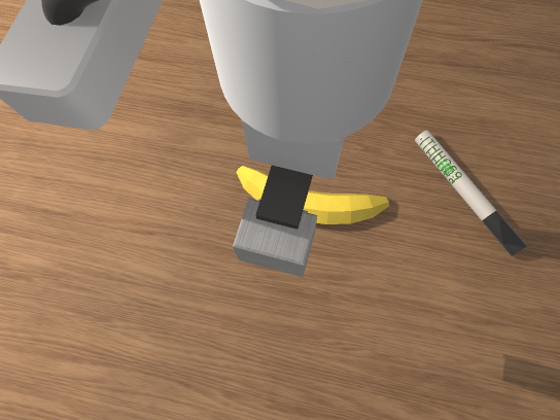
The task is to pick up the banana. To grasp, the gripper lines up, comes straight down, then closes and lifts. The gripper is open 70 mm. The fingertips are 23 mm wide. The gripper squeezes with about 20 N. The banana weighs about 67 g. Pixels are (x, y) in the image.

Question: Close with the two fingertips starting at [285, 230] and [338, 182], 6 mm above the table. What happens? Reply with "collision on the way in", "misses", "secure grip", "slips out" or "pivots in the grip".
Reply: secure grip
